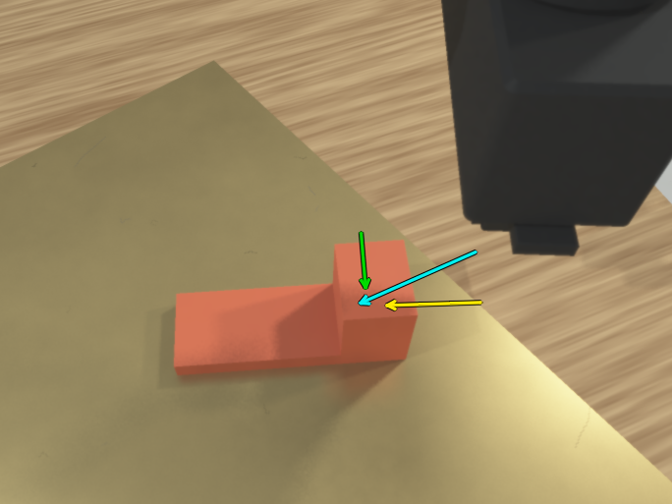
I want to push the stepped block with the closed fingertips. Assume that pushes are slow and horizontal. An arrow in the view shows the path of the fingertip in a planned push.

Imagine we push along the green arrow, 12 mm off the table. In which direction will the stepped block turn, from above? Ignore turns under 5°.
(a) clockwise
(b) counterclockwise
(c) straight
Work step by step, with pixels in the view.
The push goes from (361, 232) to (365, 287).
In the view, it goes mostly down.
The center of mass is at (330, 312).
The push's line passes right of the center of mass.
Pushing down, right of the center of mass, turns it clockwise.
Answer: a
